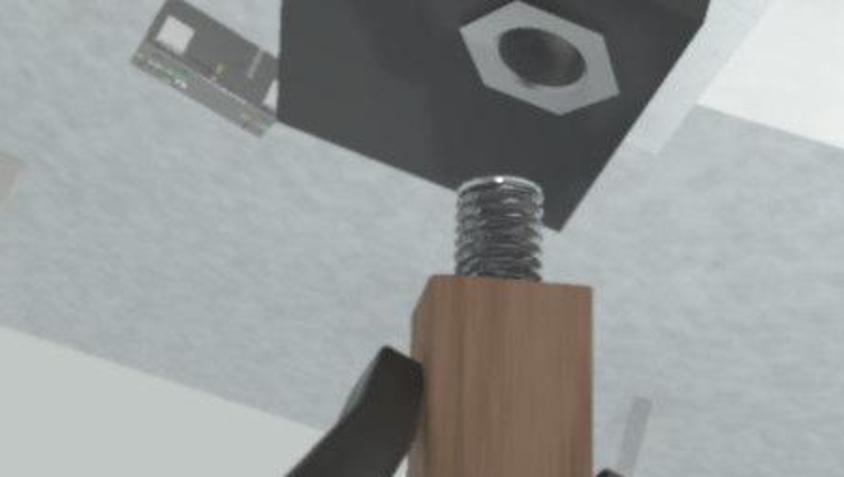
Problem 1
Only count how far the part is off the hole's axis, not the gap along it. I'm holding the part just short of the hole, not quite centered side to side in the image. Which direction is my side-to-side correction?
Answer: Leftward.
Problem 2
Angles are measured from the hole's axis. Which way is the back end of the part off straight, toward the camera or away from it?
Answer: Away from the camera, by 4°.
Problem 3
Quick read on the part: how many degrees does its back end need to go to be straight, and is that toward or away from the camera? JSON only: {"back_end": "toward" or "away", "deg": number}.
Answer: {"back_end": "toward", "deg": 4}
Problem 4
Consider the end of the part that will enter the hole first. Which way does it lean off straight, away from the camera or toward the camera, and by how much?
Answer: Toward the camera, 4°
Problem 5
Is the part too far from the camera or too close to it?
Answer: Too far from the camera, by 1.0 mm.
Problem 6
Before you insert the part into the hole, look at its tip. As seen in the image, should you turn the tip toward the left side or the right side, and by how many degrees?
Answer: The right side, 17 degrees
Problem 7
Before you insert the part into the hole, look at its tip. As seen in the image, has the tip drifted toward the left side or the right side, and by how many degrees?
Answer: The left side, 17 degrees
